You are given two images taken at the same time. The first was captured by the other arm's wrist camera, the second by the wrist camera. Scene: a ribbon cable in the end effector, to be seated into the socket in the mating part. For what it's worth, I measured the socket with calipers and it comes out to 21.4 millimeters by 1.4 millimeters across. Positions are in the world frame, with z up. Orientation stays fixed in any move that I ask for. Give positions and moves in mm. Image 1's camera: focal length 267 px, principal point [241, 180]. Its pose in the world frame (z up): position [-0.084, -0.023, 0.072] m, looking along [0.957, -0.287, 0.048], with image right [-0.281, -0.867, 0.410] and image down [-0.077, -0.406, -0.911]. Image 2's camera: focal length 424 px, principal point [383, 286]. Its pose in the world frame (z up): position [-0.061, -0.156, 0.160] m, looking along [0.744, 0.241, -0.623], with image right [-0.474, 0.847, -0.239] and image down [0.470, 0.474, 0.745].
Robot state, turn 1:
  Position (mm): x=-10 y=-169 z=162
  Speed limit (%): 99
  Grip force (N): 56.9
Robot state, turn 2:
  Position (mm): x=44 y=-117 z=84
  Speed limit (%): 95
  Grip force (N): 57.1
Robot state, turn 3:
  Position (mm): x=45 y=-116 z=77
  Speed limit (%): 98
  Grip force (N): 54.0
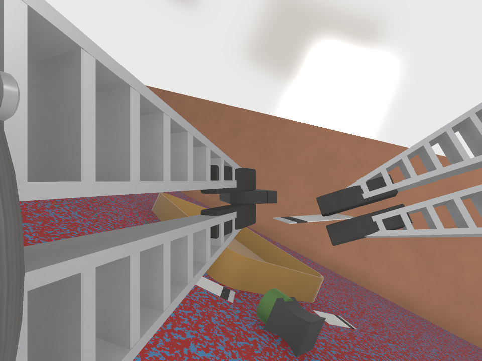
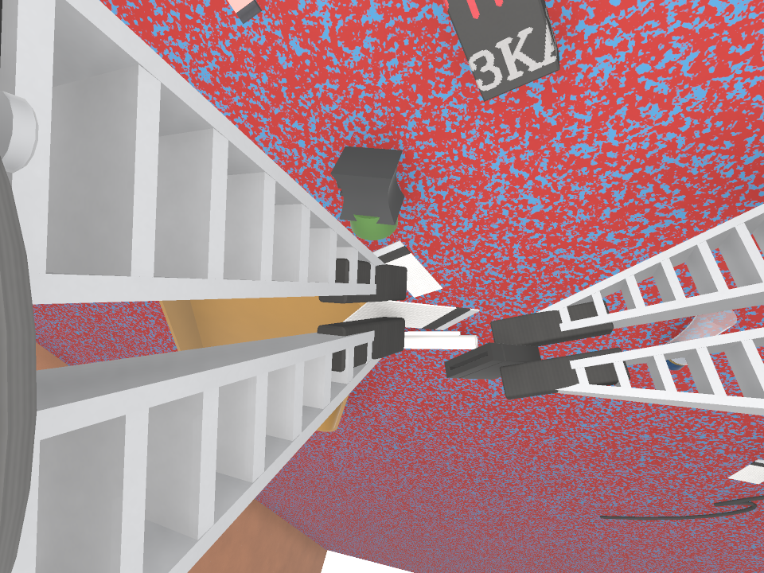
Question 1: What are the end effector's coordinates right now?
x=45 y=-116 z=77
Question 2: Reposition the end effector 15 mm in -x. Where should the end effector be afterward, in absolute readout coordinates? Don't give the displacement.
x=30 y=-116 z=77
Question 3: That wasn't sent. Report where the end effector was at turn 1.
x=-10 y=-169 z=162
